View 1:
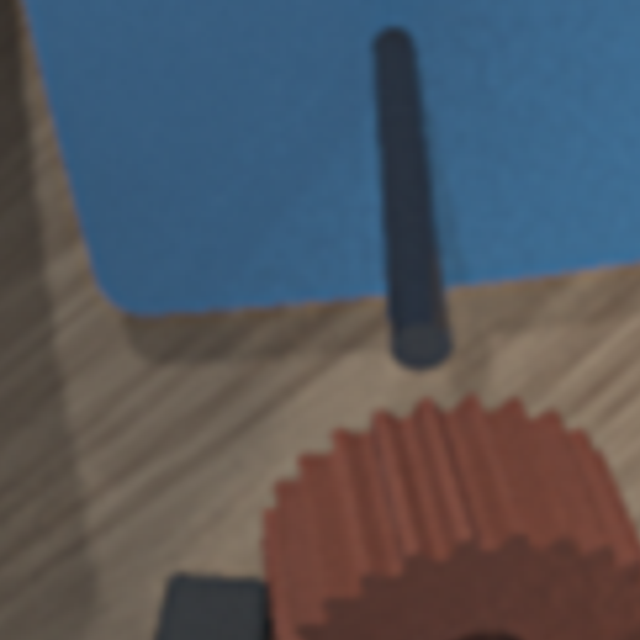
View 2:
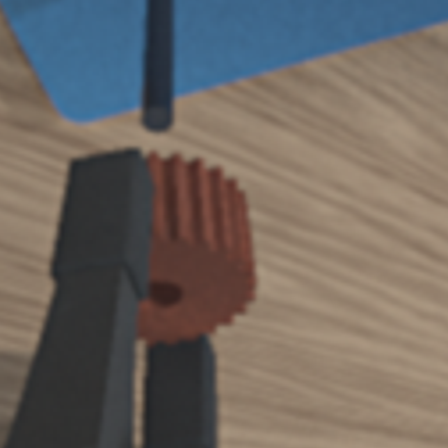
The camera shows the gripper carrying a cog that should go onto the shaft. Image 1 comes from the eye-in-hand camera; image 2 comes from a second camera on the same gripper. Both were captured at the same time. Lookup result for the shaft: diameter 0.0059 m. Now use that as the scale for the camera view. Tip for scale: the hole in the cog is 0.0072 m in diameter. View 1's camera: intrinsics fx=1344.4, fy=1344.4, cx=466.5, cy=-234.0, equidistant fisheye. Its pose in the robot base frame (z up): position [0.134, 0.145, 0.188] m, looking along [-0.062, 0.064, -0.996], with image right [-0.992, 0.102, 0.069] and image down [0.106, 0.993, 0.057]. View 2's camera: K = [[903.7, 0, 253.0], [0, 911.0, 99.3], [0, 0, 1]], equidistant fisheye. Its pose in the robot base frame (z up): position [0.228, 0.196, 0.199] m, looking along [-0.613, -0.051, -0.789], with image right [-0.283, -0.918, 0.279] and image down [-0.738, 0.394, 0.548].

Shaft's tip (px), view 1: (421, 348)
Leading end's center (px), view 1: (439, 522)
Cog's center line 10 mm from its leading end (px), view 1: (464, 615)
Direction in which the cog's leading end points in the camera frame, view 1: [-0.20, -0.26, 0.94]
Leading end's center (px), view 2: (155, 213)
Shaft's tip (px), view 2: (157, 120)
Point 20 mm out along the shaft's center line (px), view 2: (155, 204)
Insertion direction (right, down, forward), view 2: [-0.07, -0.62, 0.78]
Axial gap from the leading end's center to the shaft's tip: 22 mm
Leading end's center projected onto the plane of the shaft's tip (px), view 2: (156, 120)
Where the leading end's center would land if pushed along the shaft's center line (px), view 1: (421, 349)
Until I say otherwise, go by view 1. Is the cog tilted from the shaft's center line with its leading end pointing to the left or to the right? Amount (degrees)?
Left, 7°
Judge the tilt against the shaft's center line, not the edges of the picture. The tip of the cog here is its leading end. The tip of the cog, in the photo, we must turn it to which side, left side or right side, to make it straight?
right
